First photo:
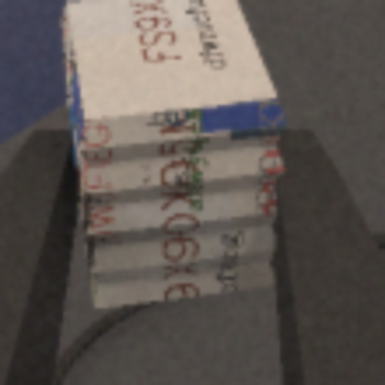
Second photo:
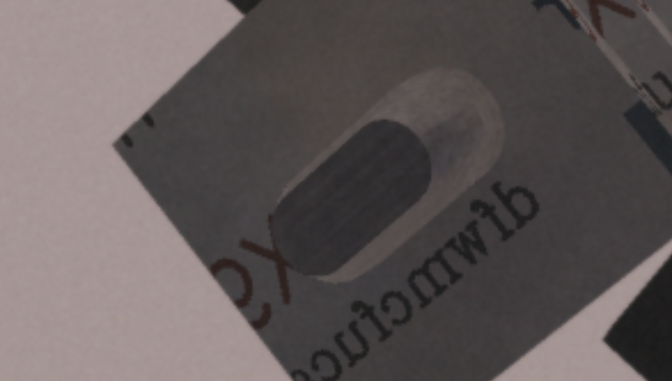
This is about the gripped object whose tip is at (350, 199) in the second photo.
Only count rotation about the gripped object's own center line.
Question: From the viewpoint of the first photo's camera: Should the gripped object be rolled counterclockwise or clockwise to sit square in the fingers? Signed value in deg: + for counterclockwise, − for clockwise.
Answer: -11
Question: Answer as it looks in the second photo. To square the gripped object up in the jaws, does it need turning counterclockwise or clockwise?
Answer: Counterclockwise
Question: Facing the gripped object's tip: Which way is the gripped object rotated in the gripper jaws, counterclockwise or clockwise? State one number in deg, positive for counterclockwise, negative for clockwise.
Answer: -11
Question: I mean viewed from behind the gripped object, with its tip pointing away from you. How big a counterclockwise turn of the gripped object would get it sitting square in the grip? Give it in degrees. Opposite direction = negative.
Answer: -11
